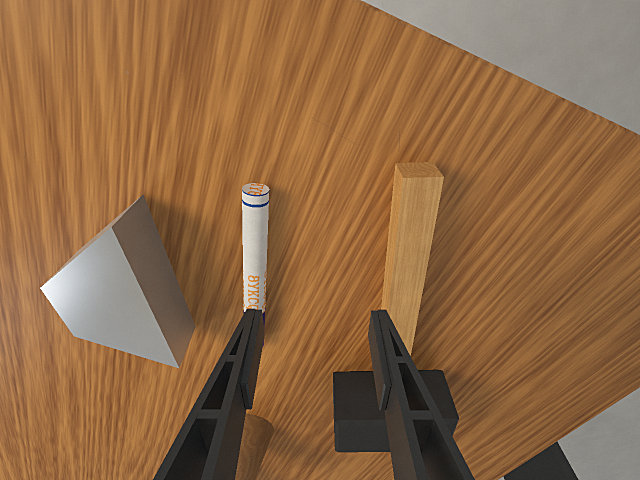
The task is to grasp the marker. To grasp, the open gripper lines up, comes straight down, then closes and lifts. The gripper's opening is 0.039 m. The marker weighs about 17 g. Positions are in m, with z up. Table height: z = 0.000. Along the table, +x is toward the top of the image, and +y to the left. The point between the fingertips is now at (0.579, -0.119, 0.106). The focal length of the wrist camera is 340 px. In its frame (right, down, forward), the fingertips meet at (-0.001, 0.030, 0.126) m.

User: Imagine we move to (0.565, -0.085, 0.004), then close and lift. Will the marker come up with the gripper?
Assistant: Yes.

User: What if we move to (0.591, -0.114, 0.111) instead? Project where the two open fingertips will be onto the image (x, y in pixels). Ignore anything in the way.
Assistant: (243, 309) and (359, 310)

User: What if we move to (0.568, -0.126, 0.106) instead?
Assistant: (284, 340) and (385, 341)

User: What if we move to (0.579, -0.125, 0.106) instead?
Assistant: (280, 321) and (386, 322)

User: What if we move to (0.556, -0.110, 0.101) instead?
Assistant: (249, 351) and (343, 352)
